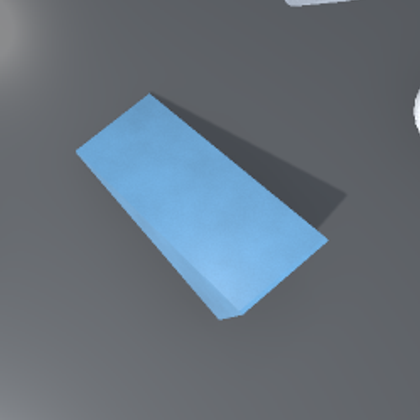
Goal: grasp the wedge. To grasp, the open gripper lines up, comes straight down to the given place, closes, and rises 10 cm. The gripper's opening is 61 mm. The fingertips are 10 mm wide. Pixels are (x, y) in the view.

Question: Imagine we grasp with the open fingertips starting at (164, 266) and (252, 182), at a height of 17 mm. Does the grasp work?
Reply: Yes.
